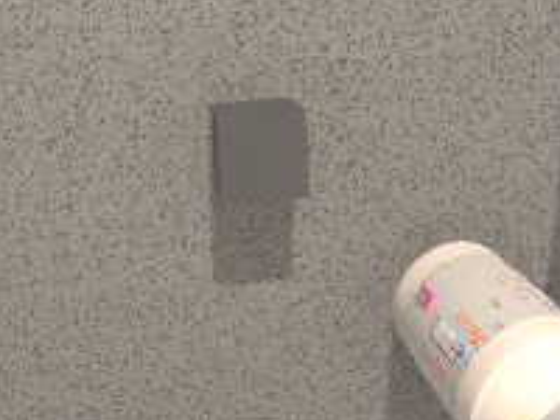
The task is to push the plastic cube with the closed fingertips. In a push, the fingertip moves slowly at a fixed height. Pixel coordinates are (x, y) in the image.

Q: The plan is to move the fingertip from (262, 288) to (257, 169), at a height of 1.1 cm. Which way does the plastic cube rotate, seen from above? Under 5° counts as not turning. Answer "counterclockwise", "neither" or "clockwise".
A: neither
